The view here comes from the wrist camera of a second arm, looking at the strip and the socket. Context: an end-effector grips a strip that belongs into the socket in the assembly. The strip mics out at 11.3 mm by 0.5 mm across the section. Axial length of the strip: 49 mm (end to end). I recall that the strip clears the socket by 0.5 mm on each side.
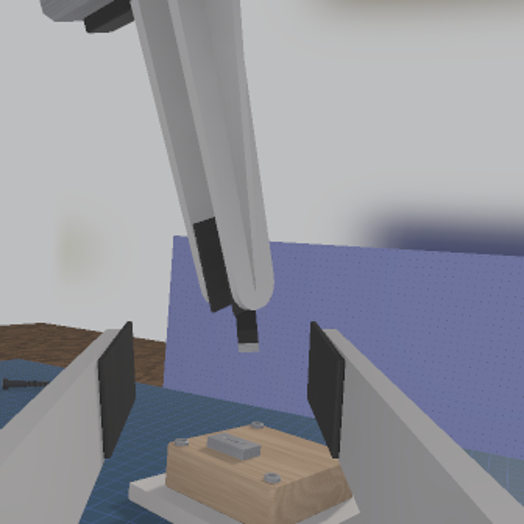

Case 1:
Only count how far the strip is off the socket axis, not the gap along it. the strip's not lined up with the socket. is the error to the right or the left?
to the right
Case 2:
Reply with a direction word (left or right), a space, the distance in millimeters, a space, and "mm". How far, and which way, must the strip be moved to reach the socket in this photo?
left 3.0 mm
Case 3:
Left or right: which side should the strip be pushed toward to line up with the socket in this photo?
left
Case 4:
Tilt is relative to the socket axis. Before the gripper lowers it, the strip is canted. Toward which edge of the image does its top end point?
Left
